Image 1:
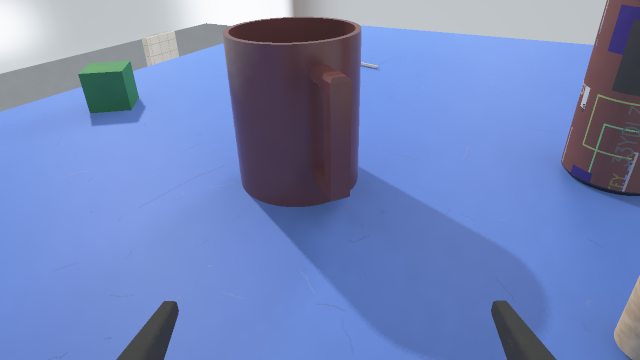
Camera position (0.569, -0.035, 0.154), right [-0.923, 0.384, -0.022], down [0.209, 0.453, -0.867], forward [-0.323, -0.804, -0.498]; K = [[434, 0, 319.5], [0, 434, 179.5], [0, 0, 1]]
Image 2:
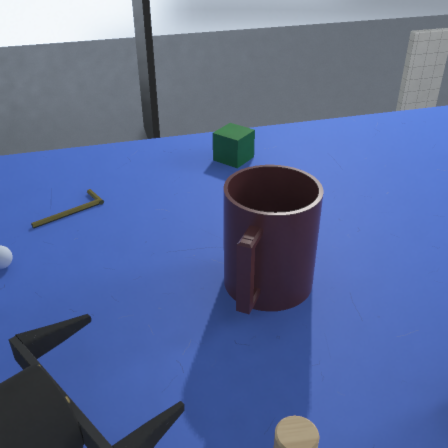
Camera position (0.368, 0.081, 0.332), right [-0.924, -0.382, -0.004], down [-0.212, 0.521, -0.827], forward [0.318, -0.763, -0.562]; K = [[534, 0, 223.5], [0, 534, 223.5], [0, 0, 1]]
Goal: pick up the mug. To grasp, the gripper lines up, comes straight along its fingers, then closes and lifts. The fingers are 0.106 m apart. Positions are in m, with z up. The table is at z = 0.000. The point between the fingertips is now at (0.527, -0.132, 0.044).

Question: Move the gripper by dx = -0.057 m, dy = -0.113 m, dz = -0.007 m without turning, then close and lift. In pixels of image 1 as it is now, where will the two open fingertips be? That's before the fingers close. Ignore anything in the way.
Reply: (254, 156) and (432, 154)

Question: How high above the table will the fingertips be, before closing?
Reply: 0.037 m

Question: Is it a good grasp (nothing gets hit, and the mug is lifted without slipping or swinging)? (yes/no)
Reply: yes

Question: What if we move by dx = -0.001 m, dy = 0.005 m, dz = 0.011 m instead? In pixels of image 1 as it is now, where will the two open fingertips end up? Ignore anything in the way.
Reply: (176, 292) and (512, 291)
